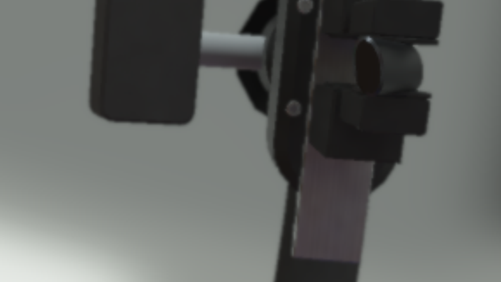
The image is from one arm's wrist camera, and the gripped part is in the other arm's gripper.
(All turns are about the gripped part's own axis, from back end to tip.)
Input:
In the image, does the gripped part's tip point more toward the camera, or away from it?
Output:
toward

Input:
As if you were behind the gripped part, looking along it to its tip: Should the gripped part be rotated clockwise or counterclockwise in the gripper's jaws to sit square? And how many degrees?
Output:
17 deg counterclockwise
